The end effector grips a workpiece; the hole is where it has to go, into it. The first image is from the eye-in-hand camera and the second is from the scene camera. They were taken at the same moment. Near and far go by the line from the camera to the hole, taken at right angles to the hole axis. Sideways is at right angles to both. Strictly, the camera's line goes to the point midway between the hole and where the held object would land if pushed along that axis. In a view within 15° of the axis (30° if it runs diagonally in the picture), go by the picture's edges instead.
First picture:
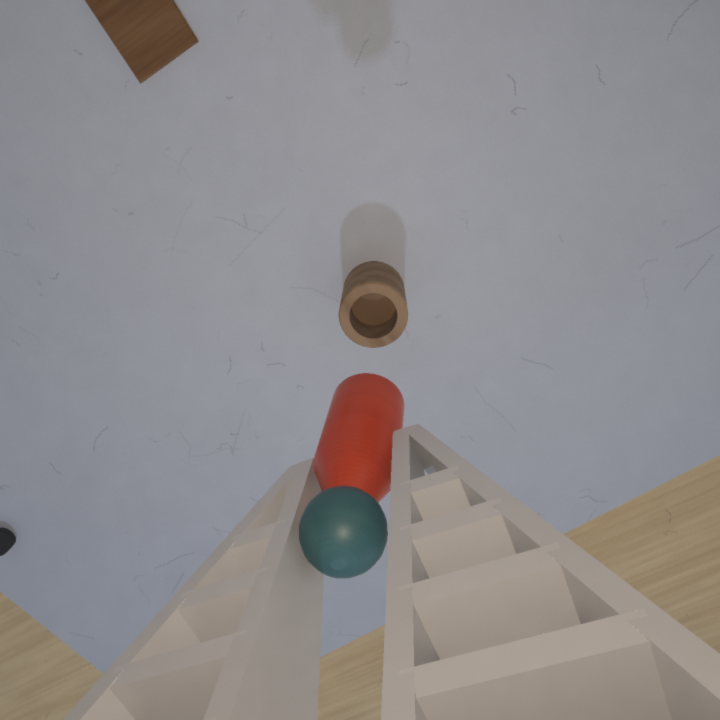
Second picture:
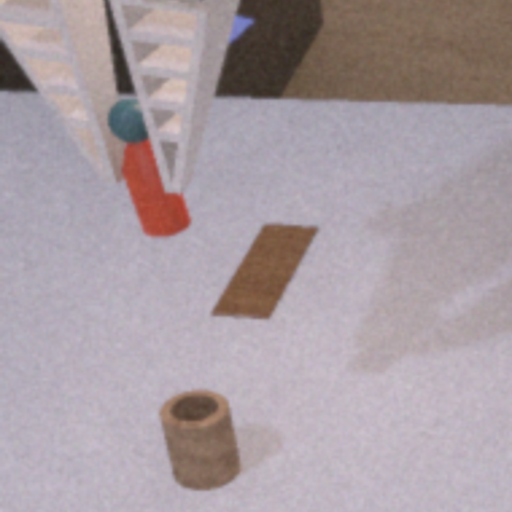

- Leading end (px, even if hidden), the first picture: (368, 403)
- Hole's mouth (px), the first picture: (373, 316)
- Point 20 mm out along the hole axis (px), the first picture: (372, 344)
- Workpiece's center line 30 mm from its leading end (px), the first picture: (344, 527)
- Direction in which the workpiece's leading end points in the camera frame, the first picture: [0.12, -0.46, 0.88]
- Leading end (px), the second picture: (167, 226)
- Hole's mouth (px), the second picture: (194, 408)
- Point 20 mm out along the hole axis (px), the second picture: (181, 349)
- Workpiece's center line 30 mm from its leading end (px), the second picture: (132, 123)
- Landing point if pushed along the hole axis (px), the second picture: (204, 400)
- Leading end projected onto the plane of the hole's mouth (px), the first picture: (371, 301)

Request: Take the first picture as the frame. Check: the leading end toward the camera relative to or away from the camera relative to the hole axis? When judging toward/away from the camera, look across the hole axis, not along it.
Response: Toward

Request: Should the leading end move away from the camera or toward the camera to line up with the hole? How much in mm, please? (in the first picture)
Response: Away, 4 mm

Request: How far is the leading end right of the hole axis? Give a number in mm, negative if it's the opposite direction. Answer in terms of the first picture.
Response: -1

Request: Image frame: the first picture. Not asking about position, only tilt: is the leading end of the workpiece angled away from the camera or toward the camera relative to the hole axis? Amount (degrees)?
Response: Toward, 4°

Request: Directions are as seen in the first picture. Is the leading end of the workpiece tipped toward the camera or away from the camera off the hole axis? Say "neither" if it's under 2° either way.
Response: Toward

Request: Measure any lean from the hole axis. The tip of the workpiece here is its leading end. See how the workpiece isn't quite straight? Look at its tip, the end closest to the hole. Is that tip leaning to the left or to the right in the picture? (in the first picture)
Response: Right
